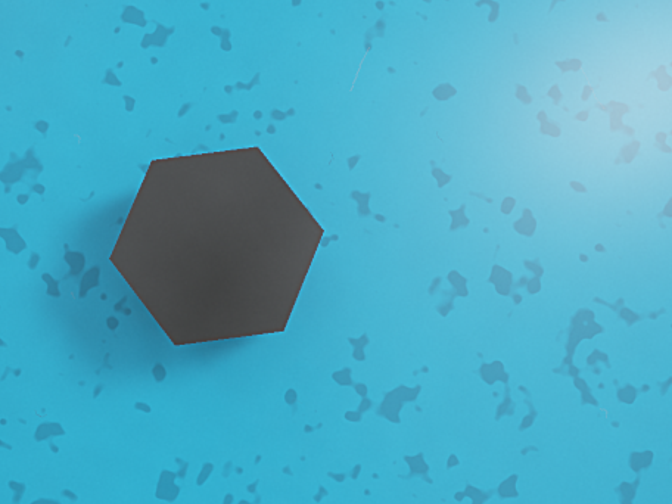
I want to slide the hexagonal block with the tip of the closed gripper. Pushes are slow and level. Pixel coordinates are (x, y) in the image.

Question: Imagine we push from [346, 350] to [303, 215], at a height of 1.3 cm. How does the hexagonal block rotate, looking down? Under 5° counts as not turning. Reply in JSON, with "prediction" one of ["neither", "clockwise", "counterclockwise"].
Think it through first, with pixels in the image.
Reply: In the image, it goes mostly up.
The center of mass is at [216, 249].
The push's line passes right of the center of mass.
Pushing up, right of the center of mass, turns it counterclockwise.
Answer: {"prediction": "counterclockwise"}
